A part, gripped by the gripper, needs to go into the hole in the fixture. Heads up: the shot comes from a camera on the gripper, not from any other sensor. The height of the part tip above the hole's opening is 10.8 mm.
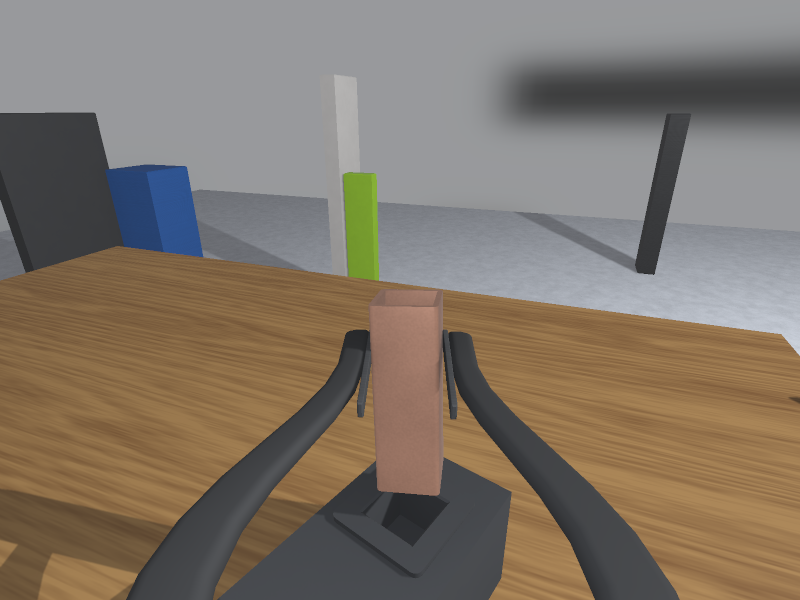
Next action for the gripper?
Tilt the part's upper end 8° towards the camera, pivoting on its tip. Turn it 29° clockwise, as seen from its upper end. Shift the part 2.1 mm left and 3.7 mm towards the camera. Then guide it straight in.

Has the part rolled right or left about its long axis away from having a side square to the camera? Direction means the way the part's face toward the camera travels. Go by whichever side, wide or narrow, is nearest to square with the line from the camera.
Left

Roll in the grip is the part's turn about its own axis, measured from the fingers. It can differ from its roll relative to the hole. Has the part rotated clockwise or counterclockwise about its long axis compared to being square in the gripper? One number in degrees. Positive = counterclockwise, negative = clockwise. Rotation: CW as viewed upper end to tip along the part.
-8
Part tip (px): (411, 473)
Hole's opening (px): (405, 506)
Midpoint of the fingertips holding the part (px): (408, 334)
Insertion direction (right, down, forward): [0.00, 0.92, 0.39]
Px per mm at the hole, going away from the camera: 2.4
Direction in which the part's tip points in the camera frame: [0.03, 0.96, 0.26]
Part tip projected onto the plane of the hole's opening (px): (411, 497)
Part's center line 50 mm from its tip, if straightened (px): (412, 341)
